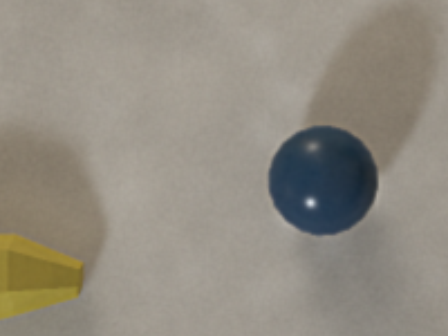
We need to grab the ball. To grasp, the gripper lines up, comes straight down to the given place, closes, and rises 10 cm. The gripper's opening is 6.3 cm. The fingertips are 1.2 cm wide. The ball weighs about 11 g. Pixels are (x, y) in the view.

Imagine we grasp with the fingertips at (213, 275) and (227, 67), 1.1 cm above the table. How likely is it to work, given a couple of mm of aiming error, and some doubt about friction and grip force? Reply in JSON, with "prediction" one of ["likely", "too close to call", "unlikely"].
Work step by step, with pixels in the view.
Way in: clear.
Between the pads: nothing. They close 0.8 cm to the side of it.
Answer: {"prediction": "unlikely"}
